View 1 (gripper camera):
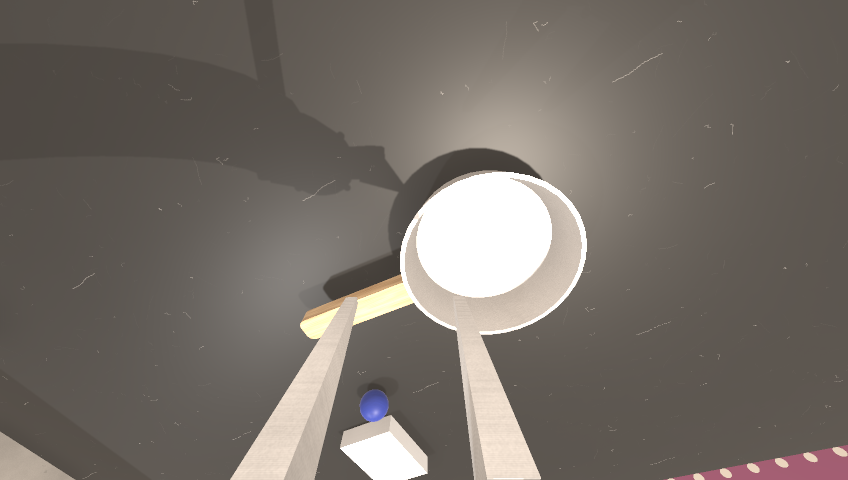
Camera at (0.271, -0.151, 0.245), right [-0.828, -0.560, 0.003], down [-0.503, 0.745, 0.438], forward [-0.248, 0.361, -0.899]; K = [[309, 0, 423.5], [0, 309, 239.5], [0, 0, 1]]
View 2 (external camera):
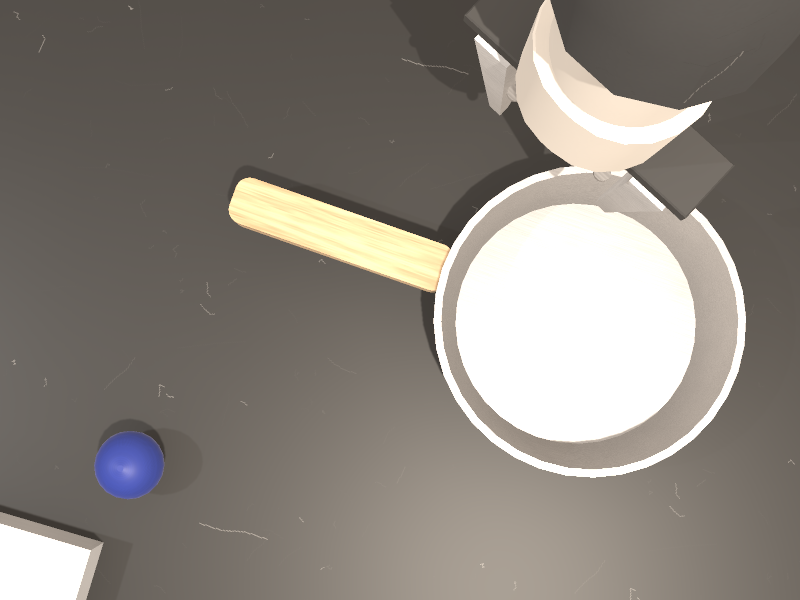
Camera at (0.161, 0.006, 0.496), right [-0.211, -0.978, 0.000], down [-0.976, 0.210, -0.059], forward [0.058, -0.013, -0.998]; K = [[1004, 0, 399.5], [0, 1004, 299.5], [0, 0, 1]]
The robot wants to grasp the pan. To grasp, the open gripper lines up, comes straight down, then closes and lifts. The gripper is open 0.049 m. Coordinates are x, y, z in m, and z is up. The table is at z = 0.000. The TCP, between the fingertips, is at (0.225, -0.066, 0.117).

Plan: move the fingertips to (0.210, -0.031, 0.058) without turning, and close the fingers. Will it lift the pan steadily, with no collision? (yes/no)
no
